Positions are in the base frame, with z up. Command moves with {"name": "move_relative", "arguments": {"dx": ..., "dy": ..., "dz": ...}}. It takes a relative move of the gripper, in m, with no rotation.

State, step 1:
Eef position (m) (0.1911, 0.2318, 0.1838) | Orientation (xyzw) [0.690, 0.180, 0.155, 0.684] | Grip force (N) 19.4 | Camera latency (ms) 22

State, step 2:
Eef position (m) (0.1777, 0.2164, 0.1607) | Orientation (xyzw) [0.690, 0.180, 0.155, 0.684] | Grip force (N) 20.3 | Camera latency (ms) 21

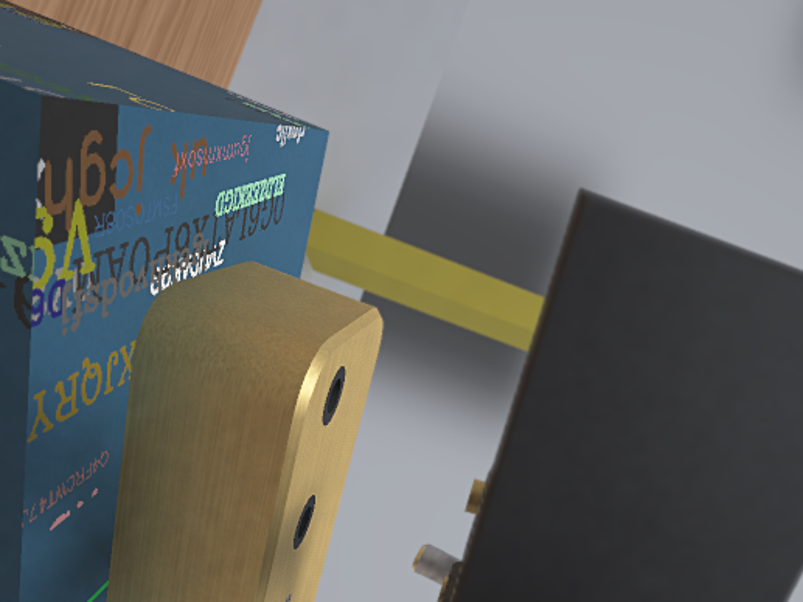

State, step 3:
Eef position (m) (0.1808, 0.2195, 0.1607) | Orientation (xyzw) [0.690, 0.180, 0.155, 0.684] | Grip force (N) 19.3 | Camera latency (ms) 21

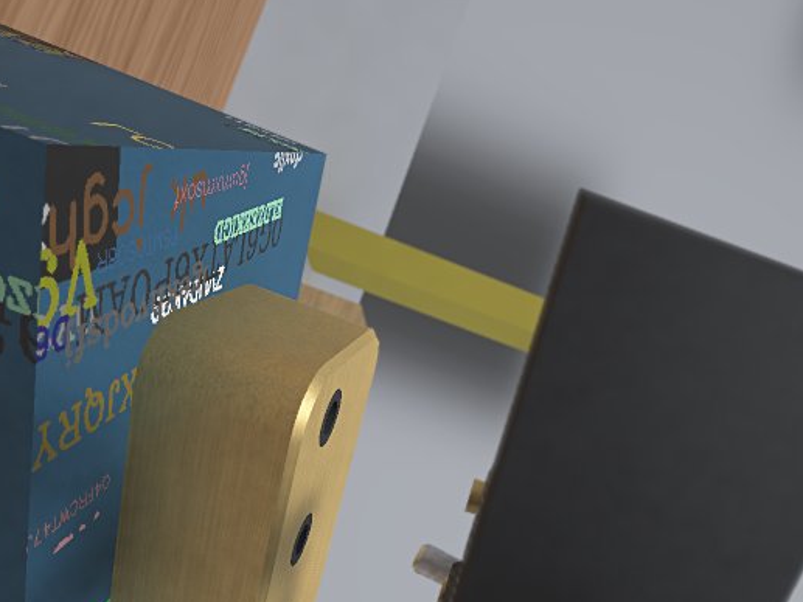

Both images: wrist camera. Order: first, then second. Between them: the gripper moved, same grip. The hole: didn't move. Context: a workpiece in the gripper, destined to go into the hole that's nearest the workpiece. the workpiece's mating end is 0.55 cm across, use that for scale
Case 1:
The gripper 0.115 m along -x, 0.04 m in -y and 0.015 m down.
{"name": "move_relative", "arguments": {"dx": -0.1150, "dy": -0.0400, "dz": -0.0150}}
